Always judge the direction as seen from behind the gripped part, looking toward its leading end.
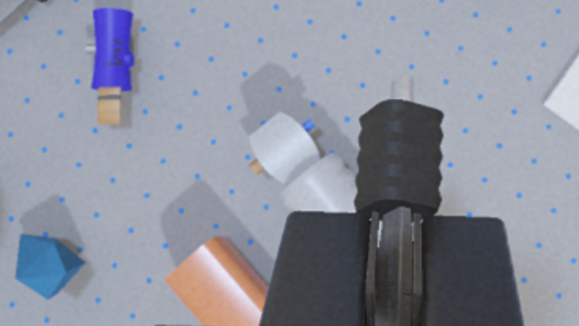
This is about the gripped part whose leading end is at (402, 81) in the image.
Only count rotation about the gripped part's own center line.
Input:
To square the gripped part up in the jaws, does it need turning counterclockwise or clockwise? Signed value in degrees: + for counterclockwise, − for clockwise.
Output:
28
